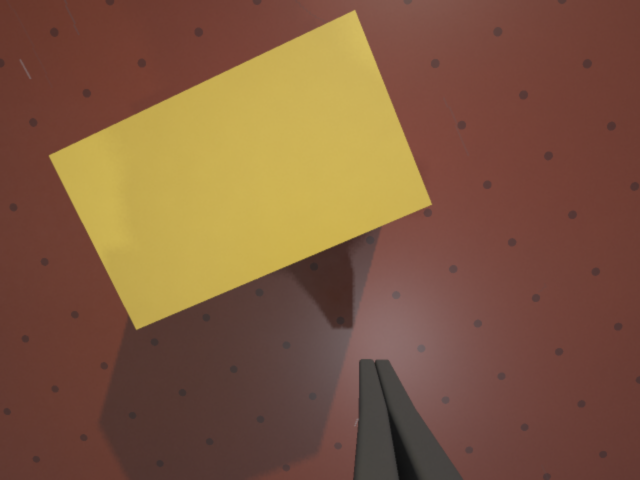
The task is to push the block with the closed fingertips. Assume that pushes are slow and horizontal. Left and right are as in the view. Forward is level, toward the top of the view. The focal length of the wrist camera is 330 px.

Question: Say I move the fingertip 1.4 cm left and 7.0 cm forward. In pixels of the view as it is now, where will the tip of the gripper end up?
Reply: [329, 159]

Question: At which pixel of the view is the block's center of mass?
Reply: [263, 186]

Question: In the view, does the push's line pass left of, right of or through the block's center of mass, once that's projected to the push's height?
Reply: Right of it

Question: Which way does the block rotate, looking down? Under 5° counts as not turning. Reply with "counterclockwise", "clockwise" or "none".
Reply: counterclockwise

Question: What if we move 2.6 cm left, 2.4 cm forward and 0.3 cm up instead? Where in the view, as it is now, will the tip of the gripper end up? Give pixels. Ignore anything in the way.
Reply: [285, 321]
